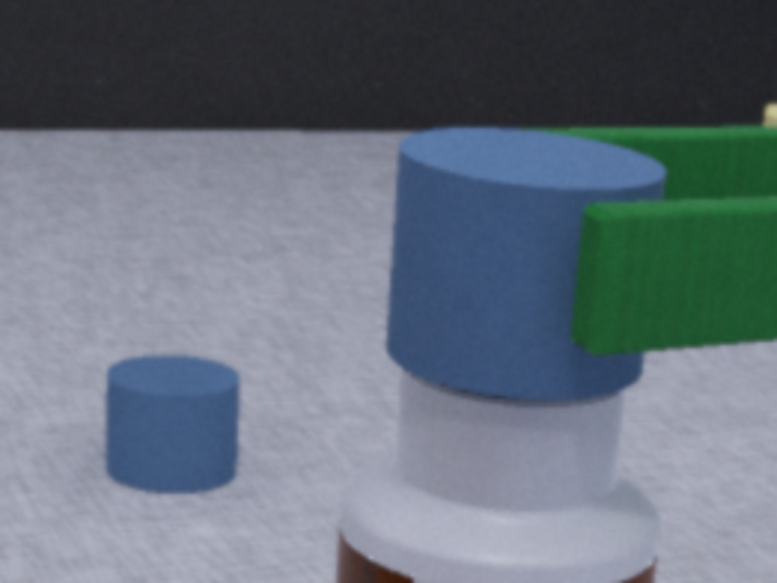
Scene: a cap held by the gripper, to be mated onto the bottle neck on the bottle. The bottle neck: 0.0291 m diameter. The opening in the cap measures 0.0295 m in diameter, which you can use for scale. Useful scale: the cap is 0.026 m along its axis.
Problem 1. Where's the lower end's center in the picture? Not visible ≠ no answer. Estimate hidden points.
(515, 359)
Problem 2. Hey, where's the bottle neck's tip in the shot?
(515, 366)
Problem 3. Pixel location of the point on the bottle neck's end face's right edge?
(622, 376)
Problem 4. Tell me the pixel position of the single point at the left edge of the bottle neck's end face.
(406, 355)
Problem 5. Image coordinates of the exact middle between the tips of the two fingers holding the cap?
(503, 237)
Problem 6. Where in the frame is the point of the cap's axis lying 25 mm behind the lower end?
(532, 166)
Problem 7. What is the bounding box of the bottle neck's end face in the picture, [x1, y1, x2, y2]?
[406, 333, 622, 401]
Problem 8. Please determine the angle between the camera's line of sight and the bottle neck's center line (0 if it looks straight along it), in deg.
73°
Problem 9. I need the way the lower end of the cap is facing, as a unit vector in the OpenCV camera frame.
[-0.11, 0.92, 0.38]
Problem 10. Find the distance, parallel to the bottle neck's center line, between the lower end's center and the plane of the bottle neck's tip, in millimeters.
1.0 mm
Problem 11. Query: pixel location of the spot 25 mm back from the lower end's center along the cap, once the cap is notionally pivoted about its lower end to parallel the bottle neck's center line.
(532, 166)
